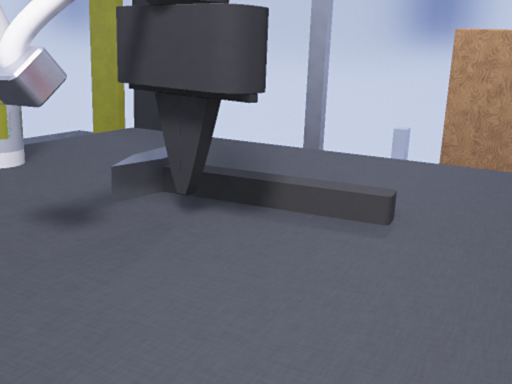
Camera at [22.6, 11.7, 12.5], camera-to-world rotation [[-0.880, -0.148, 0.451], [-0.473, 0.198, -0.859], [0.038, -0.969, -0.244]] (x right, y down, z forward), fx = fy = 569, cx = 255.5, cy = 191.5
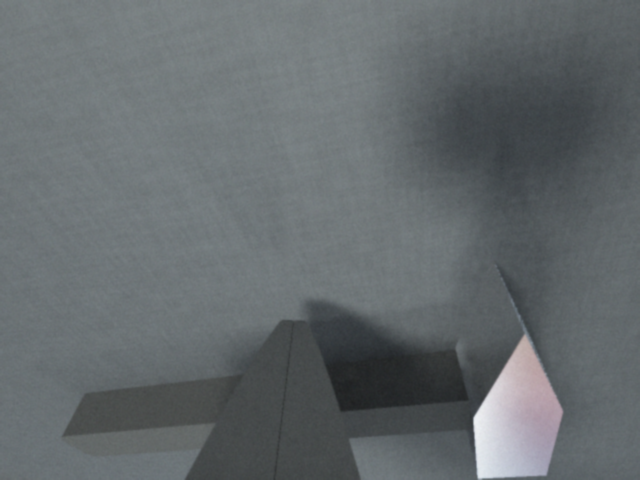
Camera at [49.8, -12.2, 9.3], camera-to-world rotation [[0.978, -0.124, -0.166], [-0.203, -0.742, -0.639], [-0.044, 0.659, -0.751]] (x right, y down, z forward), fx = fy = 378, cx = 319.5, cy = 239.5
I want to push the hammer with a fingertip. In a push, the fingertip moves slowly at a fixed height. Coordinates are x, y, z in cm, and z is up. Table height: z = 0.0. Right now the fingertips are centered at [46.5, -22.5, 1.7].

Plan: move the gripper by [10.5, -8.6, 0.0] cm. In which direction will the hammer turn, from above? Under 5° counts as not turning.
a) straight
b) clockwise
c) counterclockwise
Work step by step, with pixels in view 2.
The push goes from [294, 327] to [574, 423].
In view 2, it goes mostly right.
The center of mass is at [474, 400]. Projected to the push's height, it's at [475, 405].
The push's line passes above the center of mass.
Pushing right, above the center of mass, turns it clockwise.
Answer: b
